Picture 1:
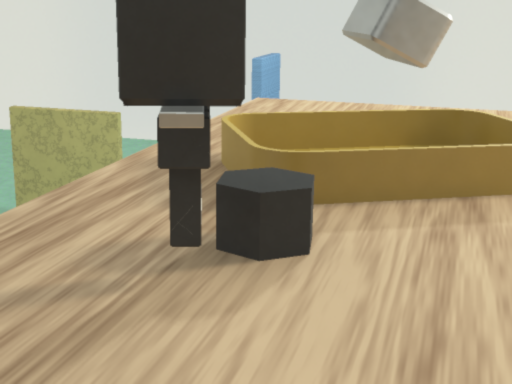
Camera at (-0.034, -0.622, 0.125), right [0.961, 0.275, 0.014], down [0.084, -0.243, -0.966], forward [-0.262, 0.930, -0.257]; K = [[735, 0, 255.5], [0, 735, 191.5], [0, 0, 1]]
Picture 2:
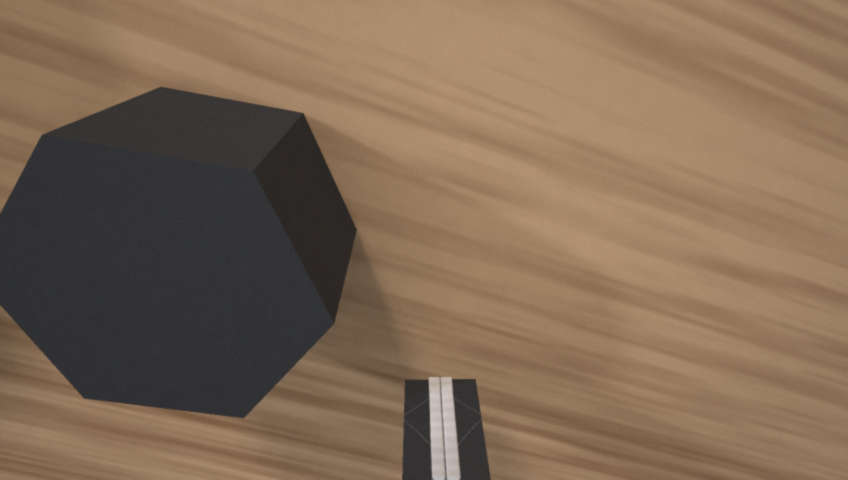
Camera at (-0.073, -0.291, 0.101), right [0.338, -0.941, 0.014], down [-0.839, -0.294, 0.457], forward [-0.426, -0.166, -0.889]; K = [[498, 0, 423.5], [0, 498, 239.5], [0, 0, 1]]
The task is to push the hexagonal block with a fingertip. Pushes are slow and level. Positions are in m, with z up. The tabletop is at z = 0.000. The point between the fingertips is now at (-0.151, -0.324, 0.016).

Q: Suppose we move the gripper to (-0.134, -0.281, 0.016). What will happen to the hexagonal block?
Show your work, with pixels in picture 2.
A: The push goes from (439, 398) to (268, 287).
In picture 2, it goes mostly left.
The center of mass is at (200, 246).
The push's line passes through the center of mass.
Pushing left, through the center of mass, slides it with almost no turn.
Answer: It slides along with almost no turn.
